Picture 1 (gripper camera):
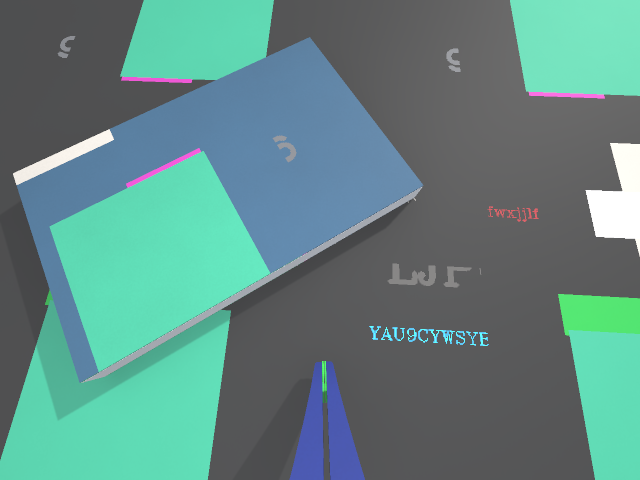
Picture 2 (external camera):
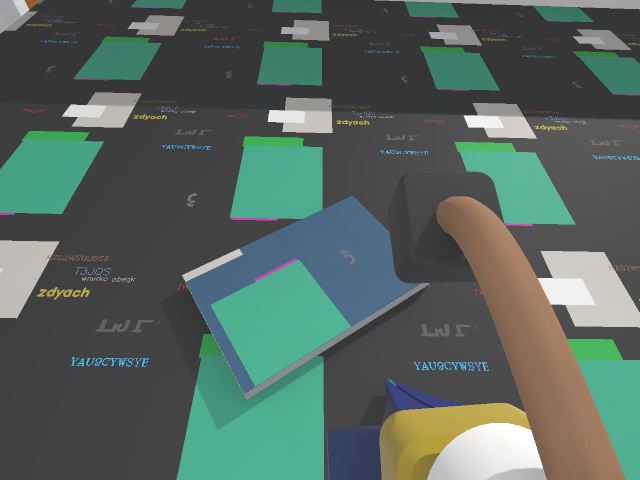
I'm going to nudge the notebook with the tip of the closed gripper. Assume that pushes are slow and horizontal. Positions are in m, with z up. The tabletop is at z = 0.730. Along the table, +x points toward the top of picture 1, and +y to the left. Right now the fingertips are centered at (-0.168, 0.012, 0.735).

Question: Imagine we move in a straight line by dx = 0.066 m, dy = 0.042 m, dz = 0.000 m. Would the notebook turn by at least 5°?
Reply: No.
